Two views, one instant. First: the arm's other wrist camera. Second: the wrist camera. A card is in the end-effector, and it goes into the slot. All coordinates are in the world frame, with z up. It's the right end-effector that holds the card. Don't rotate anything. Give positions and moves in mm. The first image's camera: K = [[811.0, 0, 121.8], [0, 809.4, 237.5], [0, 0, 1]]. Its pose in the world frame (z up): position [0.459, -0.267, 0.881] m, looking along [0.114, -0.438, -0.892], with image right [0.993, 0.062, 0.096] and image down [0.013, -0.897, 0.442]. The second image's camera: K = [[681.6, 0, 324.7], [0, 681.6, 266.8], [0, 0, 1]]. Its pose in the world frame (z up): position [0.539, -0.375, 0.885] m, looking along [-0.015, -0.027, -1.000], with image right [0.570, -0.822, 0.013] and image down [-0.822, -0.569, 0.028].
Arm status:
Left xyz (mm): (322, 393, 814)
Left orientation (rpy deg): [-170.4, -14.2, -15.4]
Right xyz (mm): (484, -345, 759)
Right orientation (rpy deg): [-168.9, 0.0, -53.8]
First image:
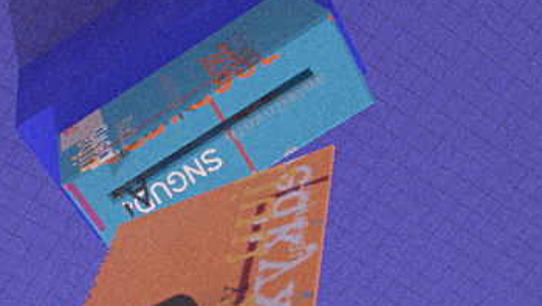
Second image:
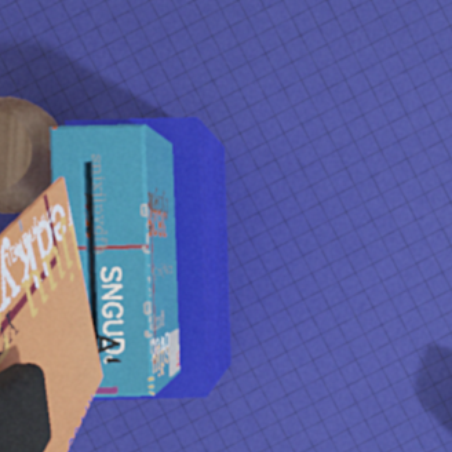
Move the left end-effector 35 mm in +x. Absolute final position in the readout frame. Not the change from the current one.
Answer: (357, 393, 814)
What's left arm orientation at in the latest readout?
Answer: [-170.4, -14.2, -15.4]
